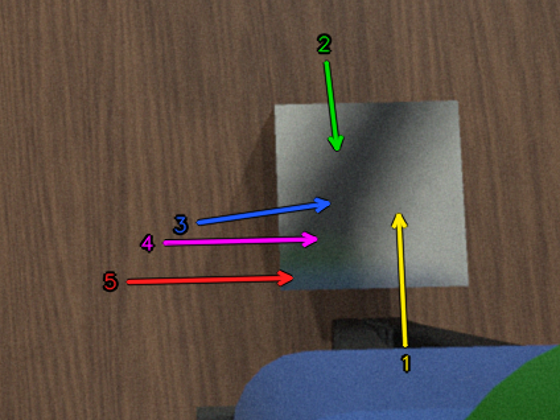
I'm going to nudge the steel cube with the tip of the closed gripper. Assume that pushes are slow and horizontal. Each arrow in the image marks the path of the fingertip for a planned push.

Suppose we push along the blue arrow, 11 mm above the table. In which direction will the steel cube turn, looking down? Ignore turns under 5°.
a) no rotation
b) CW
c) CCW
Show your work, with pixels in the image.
The push goes from [198, 222] to [327, 203].
In the image, it goes mostly right.
The center of mass is at [352, 198]. Projected to the push's height, it's at [343, 199].
The push's line passes through the center of mass.
Pushing right, through the center of mass, slides it with almost no turn.
Answer: a
